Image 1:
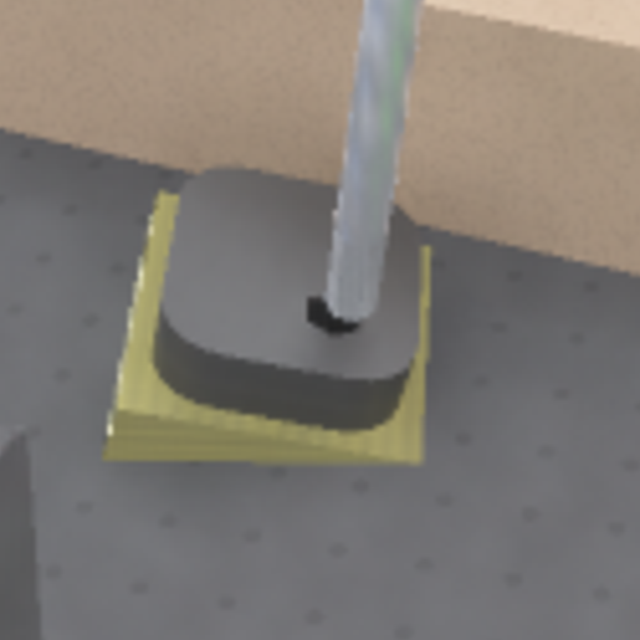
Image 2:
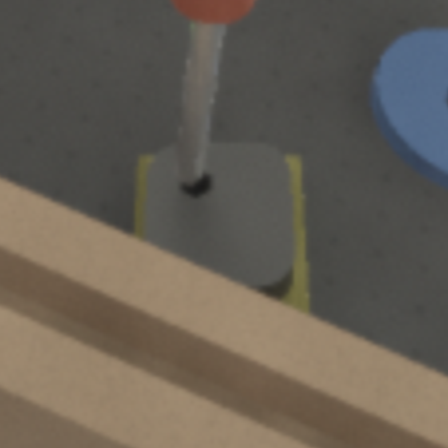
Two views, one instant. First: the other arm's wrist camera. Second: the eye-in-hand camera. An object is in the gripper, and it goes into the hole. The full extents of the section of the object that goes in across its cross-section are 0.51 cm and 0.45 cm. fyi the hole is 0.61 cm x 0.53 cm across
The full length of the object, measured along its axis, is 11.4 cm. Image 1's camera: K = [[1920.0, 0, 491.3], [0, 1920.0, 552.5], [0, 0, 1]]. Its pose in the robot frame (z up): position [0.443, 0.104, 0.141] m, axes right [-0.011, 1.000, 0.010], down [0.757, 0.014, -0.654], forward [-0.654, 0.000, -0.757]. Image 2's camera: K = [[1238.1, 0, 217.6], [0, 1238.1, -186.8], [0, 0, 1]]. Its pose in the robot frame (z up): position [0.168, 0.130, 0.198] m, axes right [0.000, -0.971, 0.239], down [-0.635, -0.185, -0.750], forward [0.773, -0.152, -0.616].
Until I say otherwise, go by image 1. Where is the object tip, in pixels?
x=350, y=307
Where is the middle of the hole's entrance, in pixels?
x=334, y=314
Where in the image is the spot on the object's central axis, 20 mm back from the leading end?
x=373, y=144
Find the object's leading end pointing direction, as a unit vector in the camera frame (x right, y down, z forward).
[-0.16, 0.66, 0.73]
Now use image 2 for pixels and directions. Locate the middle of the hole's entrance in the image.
x=195, y=182
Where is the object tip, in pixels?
x=188, y=174
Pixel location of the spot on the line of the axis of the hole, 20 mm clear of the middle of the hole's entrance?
x=194, y=113
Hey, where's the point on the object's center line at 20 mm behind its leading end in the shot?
x=197, y=106
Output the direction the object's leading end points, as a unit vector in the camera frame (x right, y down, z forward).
[-0.09, 0.76, 0.65]
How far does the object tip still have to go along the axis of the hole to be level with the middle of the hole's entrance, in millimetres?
1.9 mm
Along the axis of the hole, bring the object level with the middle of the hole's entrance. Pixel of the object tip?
x=188, y=180
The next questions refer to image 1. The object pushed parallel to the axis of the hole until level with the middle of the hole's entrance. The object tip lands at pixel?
x=346, y=320
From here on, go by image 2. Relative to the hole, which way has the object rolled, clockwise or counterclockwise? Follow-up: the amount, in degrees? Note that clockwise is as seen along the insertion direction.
Unclear from this view: somewhere between 14° counterclockwise and 49° counterclockwise. I'd look again from closer, or from another side.
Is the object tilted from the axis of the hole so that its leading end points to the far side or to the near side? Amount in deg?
1° to the far side
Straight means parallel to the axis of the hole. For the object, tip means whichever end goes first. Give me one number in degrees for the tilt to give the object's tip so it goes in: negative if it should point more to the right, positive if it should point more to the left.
-5°
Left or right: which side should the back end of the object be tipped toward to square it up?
Left
